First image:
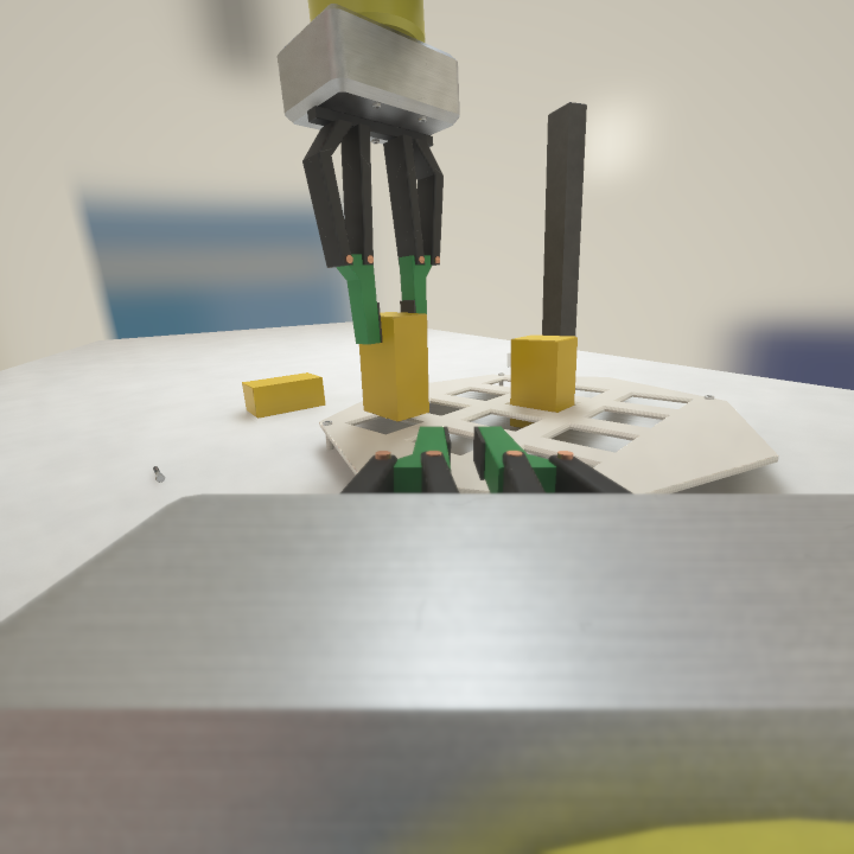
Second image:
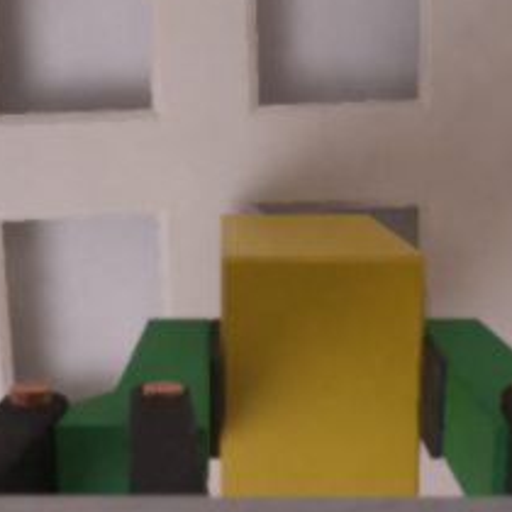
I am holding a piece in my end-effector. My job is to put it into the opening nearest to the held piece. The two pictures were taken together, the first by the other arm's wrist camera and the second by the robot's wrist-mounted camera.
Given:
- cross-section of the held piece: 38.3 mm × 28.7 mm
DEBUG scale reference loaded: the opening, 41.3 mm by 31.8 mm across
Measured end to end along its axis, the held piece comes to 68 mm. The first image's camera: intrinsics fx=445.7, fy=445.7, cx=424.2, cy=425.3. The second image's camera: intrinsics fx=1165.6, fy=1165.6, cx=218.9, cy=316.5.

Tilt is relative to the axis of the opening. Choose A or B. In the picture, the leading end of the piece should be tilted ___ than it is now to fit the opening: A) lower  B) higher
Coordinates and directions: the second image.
B

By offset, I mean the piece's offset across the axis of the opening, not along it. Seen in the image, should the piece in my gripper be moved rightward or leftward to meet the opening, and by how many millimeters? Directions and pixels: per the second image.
Rightward, 10.5 mm

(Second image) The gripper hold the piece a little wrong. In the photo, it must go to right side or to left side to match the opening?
Right side

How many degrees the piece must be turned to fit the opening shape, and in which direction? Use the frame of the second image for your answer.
2° counterclockwise

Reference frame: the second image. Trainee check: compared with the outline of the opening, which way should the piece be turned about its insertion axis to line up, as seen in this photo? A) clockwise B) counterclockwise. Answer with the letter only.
B

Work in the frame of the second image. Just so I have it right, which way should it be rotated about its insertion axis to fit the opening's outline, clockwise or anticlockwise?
Anticlockwise

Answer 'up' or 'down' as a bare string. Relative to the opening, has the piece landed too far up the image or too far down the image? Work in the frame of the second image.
up

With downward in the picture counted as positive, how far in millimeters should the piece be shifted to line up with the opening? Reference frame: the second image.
+1.2 mm
